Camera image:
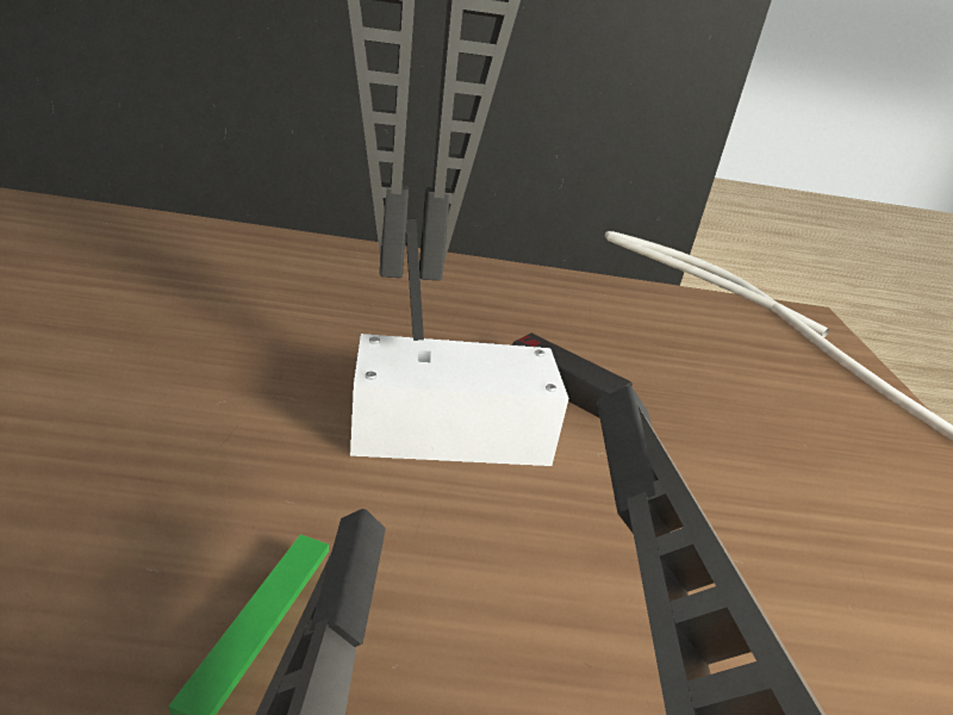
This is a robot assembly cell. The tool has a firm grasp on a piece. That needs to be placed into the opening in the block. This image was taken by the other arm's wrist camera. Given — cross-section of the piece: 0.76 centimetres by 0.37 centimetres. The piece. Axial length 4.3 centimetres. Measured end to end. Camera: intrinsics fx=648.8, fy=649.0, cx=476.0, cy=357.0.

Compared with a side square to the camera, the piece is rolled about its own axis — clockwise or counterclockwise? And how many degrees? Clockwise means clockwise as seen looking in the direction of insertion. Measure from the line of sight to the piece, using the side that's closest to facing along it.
counterclockwise, 2°

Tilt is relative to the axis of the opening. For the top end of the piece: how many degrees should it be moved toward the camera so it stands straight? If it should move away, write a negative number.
+16°

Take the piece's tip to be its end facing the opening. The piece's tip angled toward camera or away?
toward
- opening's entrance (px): (424, 356)
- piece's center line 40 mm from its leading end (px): (411, 227)
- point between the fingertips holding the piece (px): (410, 275)
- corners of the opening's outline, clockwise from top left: (417, 349), (430, 350), (430, 362), (417, 361)
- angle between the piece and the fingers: 13°
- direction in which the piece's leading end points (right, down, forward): [0.04, 0.97, 0.25]
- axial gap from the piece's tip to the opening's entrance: 7.5 mm
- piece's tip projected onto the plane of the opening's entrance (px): (416, 355)
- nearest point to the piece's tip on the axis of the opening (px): (426, 338)
